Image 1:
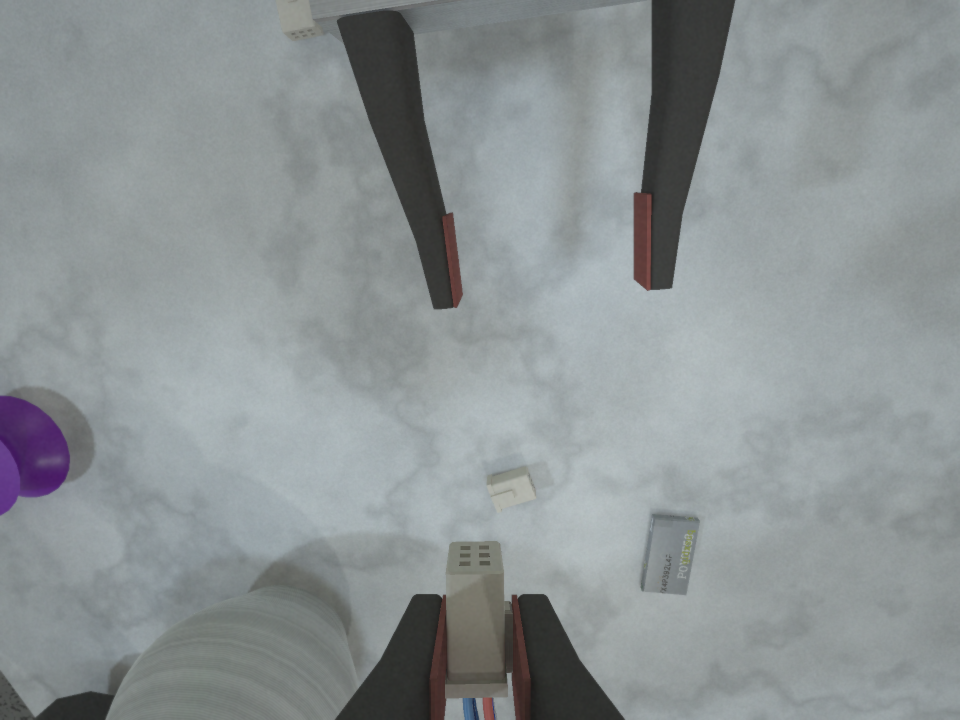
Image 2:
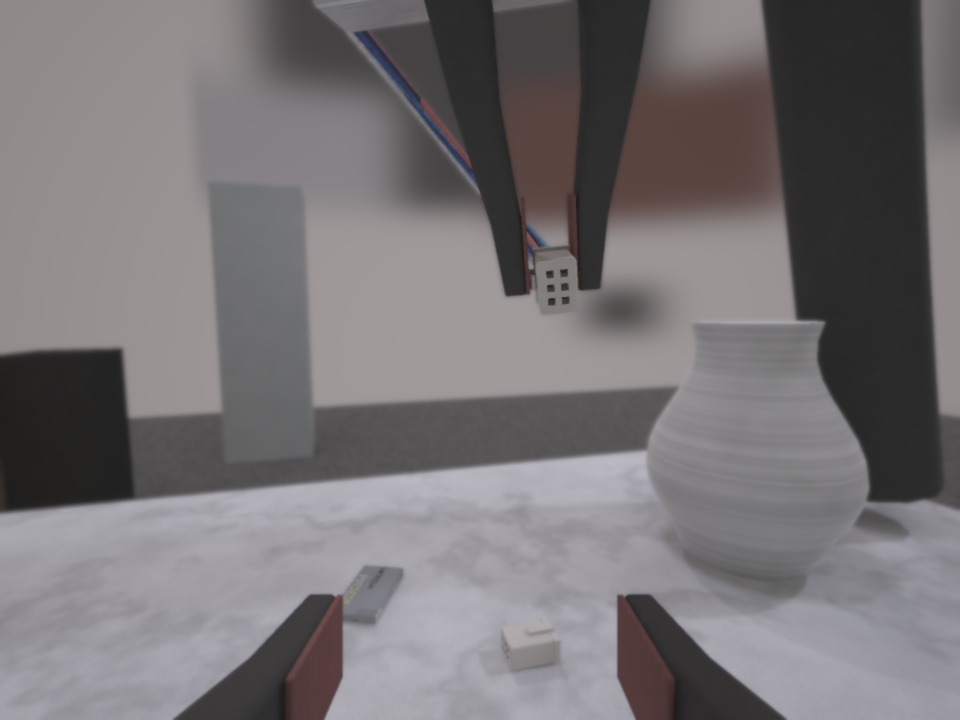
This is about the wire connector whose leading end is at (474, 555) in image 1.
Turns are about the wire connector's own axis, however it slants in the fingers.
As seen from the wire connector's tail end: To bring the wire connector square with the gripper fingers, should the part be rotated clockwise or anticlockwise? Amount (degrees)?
anticlockwise, 0.6°
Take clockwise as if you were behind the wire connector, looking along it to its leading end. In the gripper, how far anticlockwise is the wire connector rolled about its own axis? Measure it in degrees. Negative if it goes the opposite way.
-0.6
